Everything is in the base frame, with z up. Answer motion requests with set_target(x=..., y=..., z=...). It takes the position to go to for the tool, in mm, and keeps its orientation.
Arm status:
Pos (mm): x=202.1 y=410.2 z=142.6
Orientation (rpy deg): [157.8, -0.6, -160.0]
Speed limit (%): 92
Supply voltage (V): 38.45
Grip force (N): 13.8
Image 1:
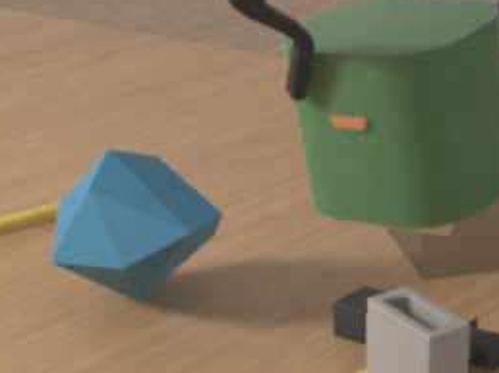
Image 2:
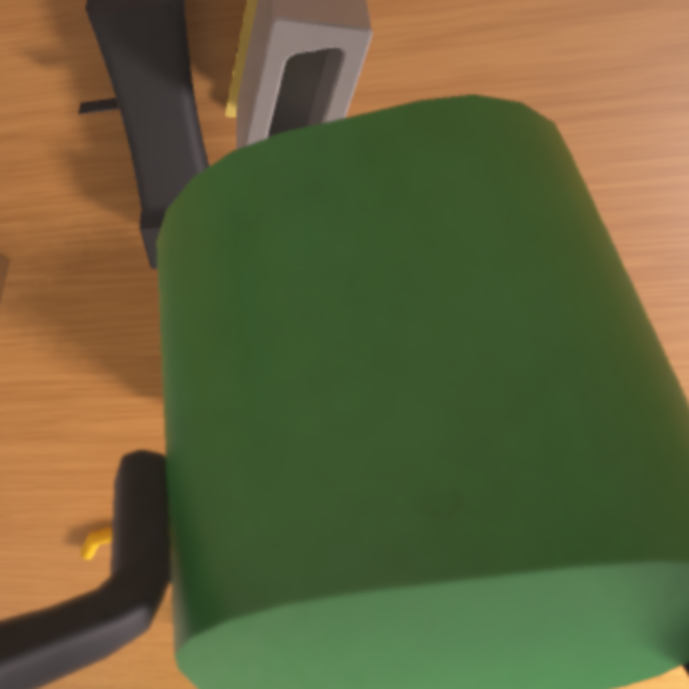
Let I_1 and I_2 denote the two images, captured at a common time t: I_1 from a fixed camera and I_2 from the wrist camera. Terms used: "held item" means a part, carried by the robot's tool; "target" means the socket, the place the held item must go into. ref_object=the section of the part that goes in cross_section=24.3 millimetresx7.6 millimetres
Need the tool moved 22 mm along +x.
set_target(x=224.1, y=410.2, z=142.6)
